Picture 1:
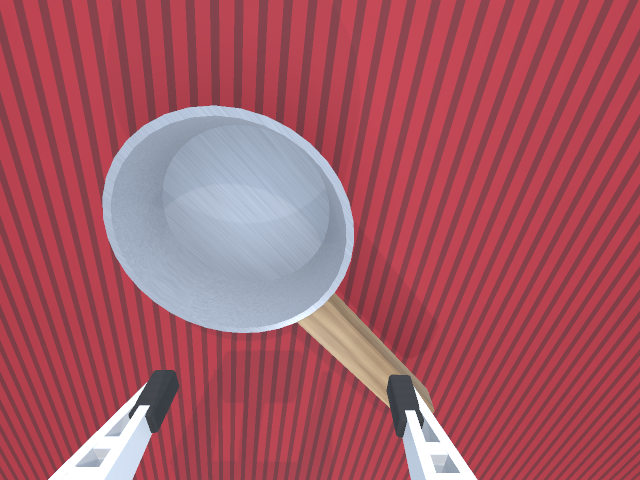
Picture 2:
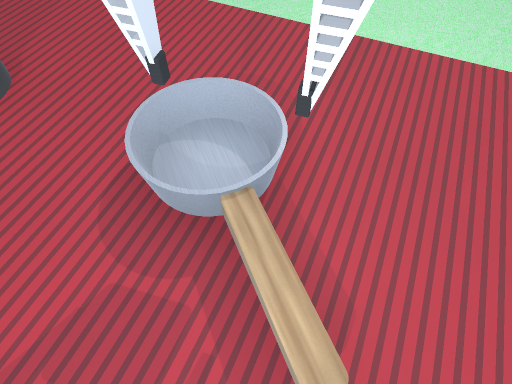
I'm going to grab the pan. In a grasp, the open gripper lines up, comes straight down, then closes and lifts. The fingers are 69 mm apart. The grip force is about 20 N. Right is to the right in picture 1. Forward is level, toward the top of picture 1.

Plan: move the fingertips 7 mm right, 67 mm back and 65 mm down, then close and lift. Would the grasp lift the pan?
No.

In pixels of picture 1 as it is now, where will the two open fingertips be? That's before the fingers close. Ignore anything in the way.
[255, 363] and [367, 365]

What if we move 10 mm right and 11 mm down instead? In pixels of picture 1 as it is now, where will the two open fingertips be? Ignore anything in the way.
[218, 351] and [408, 355]

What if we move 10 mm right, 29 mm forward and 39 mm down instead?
[229, 245] and [400, 249]

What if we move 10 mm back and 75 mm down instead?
[237, 276] and [359, 279]

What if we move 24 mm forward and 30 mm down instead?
[197, 268] and [378, 273]

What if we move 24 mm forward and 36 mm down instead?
[203, 260] and [375, 264]

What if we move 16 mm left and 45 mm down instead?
[184, 295] and [334, 299]

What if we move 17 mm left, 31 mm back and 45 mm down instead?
[193, 344] and [329, 347]

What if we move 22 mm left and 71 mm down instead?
[193, 266] and [321, 269]
